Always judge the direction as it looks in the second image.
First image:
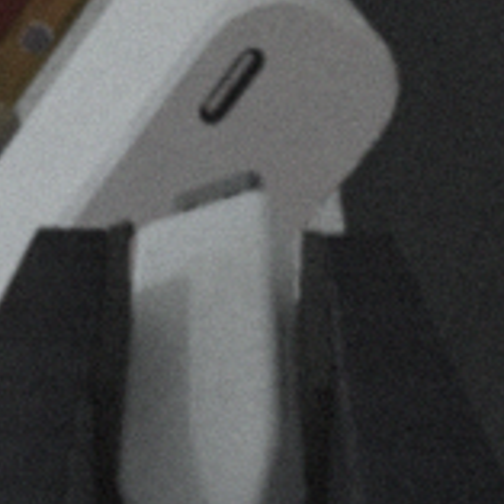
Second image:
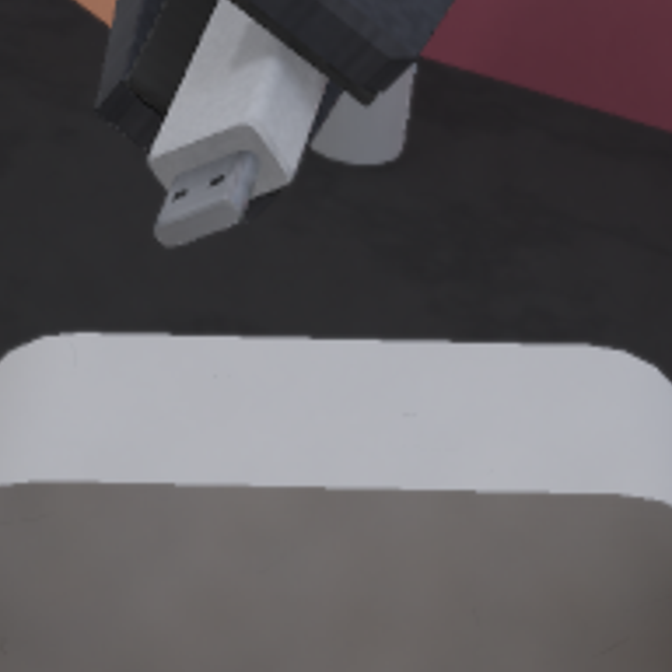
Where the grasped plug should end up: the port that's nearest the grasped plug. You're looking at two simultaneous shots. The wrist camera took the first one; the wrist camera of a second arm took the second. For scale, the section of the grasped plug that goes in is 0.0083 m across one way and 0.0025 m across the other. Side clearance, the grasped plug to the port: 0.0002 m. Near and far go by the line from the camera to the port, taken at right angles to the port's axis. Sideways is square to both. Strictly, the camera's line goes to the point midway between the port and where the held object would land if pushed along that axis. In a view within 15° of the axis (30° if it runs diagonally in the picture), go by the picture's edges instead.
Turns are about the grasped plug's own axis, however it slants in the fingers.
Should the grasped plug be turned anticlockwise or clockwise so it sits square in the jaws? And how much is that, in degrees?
22° anticlockwise
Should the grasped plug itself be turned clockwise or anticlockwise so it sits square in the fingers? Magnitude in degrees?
22° anticlockwise
